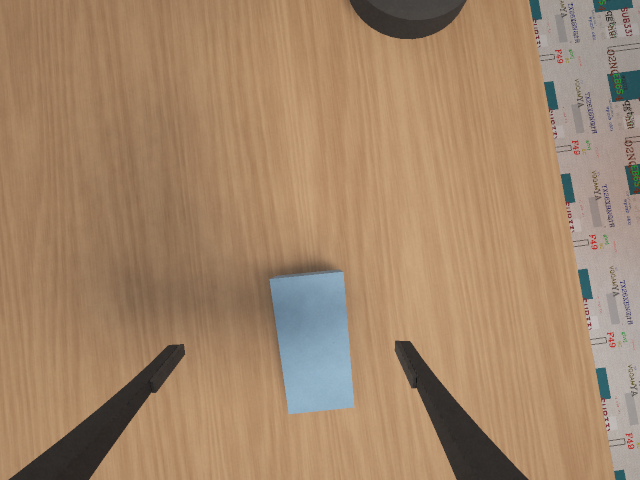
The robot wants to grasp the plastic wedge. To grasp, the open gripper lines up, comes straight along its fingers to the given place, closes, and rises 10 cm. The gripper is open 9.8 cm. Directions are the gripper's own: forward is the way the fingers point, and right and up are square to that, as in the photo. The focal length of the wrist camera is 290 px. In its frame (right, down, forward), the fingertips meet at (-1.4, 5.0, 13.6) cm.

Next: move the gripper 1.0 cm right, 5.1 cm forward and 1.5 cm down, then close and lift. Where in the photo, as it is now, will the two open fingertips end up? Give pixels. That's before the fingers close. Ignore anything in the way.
(238, 324) and (389, 322)

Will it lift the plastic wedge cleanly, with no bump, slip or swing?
Yes.

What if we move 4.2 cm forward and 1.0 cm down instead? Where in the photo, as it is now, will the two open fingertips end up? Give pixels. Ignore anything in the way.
(217, 324) and (376, 321)

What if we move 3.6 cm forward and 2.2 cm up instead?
(208, 278) and (379, 275)

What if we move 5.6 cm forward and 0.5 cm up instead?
(222, 292) and (372, 289)

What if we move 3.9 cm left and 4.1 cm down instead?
(114, 424) and (312, 420)

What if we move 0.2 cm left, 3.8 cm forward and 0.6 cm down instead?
(211, 320) and (374, 318)

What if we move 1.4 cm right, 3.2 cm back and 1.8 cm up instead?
(178, 354) and (459, 350)

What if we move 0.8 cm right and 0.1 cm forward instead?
(202, 347) and (409, 343)
